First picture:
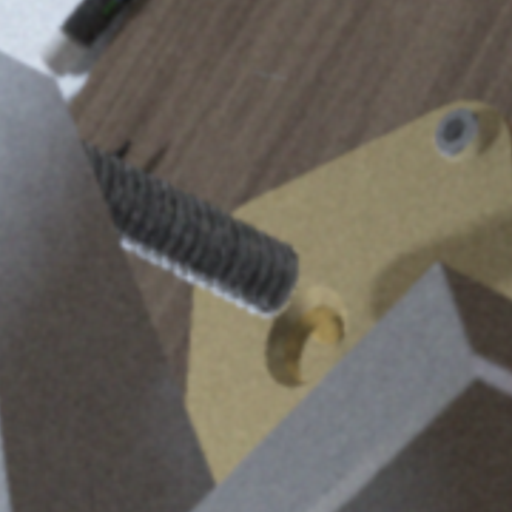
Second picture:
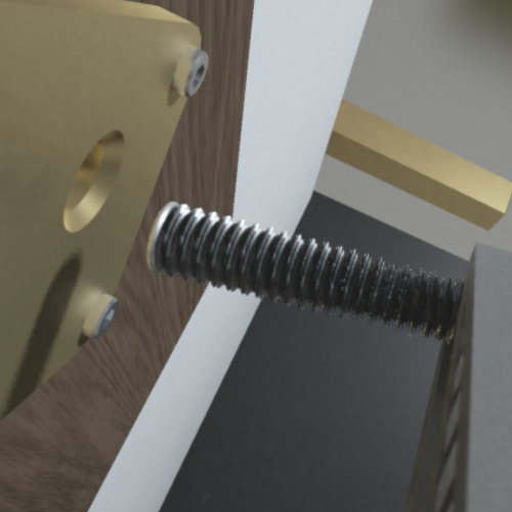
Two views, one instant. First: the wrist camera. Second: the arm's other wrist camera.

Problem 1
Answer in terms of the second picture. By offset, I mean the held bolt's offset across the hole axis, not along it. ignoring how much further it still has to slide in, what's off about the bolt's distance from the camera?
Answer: it's too far
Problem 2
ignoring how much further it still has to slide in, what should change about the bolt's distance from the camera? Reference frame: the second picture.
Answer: make it closer
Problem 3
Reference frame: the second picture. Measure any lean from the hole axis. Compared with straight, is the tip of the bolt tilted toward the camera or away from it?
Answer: The tip is tilted 5° away from the camera.
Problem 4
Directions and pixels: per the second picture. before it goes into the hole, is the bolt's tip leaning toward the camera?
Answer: no
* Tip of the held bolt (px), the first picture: (279, 282)
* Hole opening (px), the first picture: (304, 335)
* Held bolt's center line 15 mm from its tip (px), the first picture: (159, 222)
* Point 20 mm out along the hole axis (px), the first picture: (170, 238)
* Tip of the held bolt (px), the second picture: (161, 236)
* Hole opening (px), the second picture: (95, 181)
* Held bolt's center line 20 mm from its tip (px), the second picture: (348, 284)
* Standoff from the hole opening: 7.3 mm
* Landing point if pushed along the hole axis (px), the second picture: (91, 206)
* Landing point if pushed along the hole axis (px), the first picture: (327, 317)
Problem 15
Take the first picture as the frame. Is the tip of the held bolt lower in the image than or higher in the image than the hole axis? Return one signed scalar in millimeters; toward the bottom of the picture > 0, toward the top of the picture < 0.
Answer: -2.9
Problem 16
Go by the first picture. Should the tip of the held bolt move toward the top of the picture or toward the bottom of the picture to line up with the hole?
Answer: Down
